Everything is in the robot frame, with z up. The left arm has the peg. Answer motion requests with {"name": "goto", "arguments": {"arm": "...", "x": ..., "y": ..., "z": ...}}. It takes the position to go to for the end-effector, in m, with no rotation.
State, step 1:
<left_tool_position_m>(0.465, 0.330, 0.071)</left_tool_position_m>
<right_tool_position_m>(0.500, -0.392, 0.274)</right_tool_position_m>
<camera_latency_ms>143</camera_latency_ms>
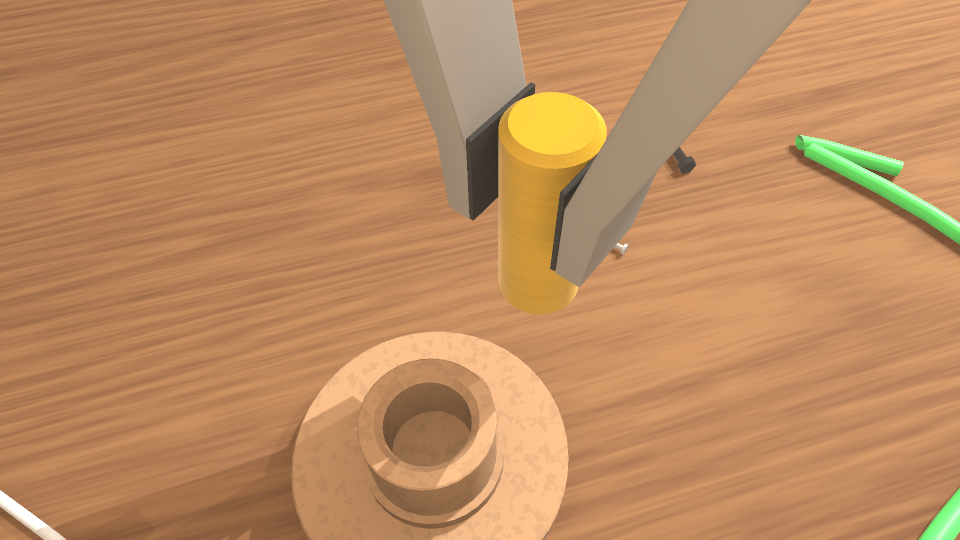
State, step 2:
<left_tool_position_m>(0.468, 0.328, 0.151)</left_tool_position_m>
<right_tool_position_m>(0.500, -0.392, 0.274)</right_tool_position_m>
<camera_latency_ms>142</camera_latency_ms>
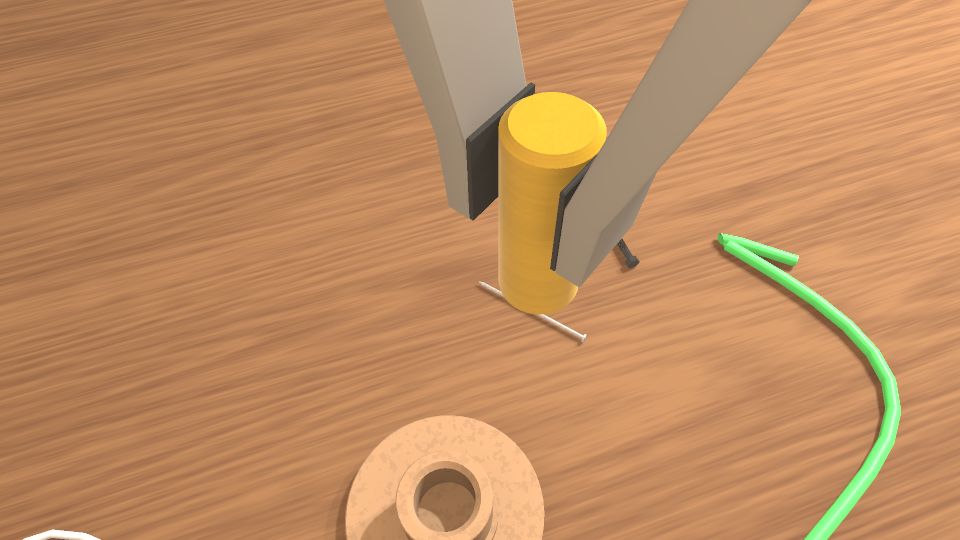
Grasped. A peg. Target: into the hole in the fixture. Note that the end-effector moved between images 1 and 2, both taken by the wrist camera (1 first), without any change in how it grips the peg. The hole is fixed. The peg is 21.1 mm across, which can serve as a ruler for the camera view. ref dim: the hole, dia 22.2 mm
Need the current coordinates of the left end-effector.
(0.468, 0.328, 0.151)
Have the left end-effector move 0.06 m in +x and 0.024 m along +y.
{"name": "goto", "arguments": {"arm": "left", "x": 0.528, "y": 0.352, "z": 0.151}}
